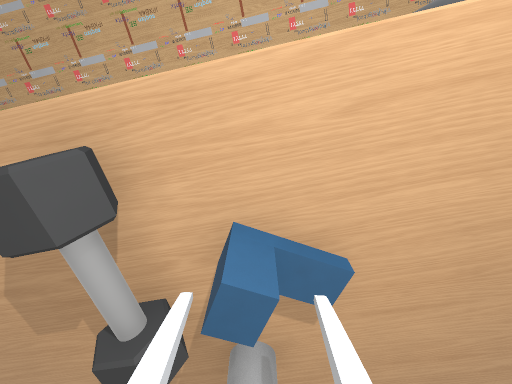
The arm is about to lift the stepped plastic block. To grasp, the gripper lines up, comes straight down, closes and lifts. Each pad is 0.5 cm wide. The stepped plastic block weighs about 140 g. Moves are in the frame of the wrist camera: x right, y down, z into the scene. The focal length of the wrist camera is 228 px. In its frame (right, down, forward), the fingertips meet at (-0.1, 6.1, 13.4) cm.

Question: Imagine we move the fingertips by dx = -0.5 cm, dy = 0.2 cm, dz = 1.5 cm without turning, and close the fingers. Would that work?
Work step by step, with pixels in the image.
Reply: Open fingertips: (191, 288) and (300, 290)
Their height above the table: 5.2 cm
Way in: clear.
The fingers overlap it by 1.6 cm from their tips.
Width at the pads: 3.8 cm
Once gripped, the pads press on it about 20° from head-on.
Weight: about 140 g
Center of mass: (265, 275), 2.0 cm horizontally from the middle of where it's gripped
The pads can hold that.
Answer: Yes

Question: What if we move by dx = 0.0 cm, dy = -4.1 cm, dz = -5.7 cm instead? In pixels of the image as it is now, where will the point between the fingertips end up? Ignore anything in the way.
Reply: (251, 252)

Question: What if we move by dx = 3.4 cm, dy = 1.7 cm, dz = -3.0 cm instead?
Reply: (327, 363)
